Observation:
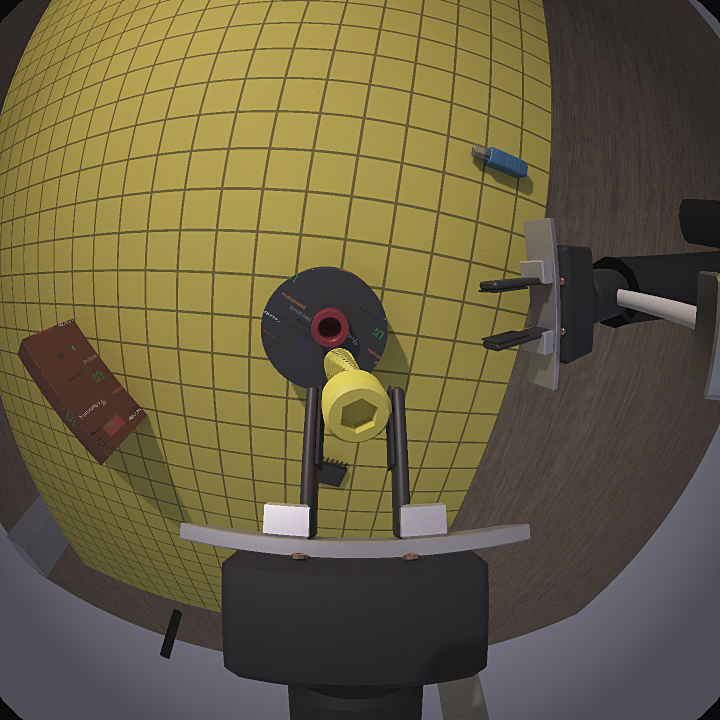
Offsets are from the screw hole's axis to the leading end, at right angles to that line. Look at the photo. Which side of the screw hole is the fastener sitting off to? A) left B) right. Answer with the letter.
B
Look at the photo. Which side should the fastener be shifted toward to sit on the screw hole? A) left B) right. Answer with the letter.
A
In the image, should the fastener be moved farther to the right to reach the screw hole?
No
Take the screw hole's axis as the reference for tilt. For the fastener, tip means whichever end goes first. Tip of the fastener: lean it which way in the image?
Right
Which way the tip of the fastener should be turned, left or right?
It should be turned to the right.
